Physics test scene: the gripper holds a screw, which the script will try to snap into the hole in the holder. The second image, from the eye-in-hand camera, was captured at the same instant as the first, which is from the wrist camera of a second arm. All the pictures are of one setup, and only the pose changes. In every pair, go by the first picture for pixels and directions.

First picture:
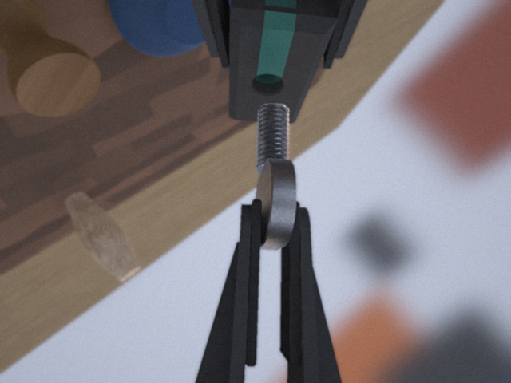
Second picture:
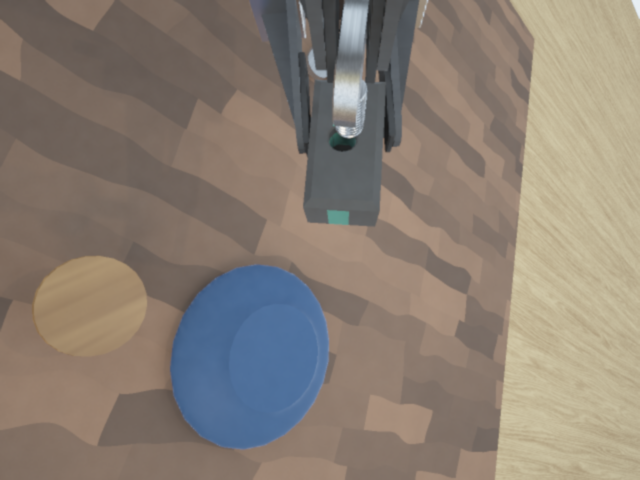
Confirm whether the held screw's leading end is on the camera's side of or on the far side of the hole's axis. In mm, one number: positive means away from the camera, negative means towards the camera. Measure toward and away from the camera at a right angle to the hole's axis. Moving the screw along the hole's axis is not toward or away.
0
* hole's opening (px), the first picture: (267, 85)
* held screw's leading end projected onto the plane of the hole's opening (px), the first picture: (274, 85)
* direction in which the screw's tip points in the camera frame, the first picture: [0.04, -0.95, 0.30]

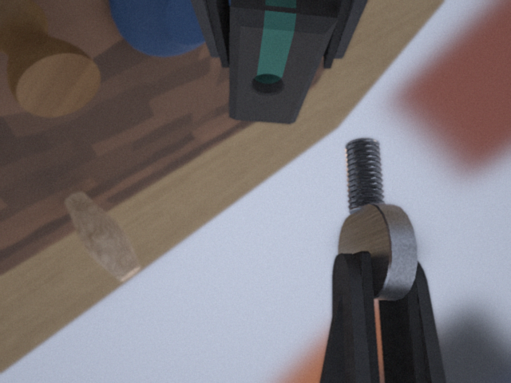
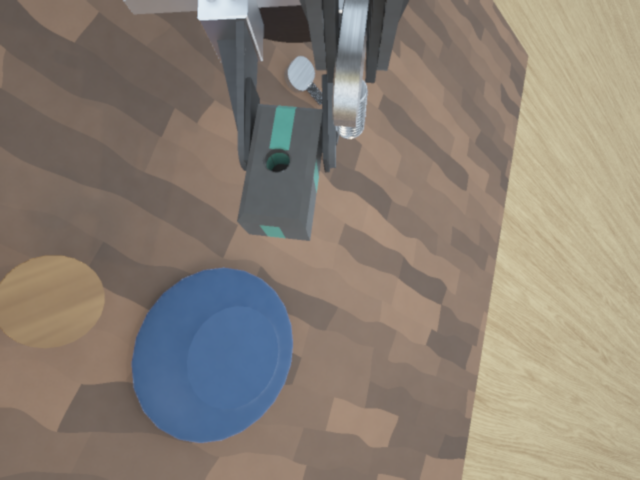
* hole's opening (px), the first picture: (267, 85)
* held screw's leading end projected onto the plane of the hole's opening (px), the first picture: (357, 83)
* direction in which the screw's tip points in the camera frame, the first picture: [0.04, -0.95, 0.31]
